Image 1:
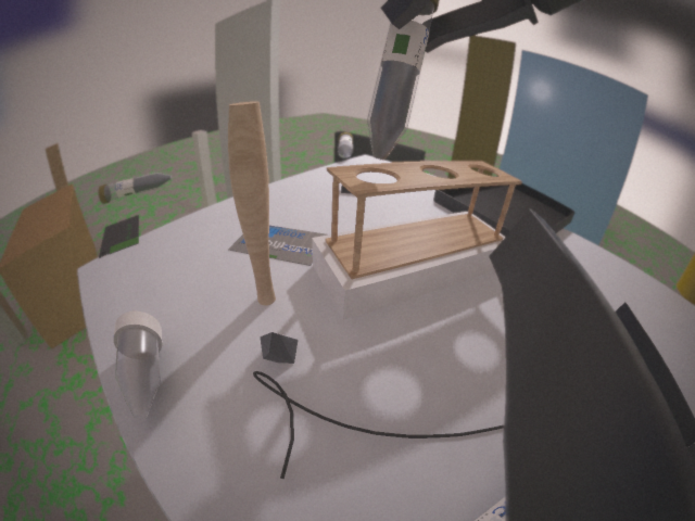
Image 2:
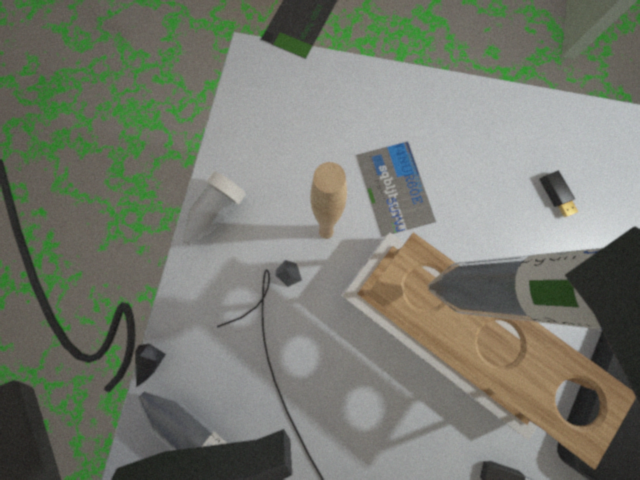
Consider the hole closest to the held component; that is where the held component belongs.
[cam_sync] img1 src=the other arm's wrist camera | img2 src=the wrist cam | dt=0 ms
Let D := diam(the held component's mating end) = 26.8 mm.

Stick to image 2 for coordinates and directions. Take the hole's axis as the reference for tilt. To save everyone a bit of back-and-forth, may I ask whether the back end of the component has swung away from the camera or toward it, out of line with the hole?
Away

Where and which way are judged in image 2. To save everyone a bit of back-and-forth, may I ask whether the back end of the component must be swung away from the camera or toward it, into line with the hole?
Toward

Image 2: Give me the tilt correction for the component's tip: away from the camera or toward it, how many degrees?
Away from the camera, 18.9°

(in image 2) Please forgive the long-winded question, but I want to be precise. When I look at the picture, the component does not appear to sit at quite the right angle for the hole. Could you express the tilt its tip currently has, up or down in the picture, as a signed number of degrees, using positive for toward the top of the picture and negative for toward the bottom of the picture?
+1.8°

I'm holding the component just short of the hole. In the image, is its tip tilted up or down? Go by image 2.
Up

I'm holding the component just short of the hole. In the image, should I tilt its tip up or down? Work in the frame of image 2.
Down
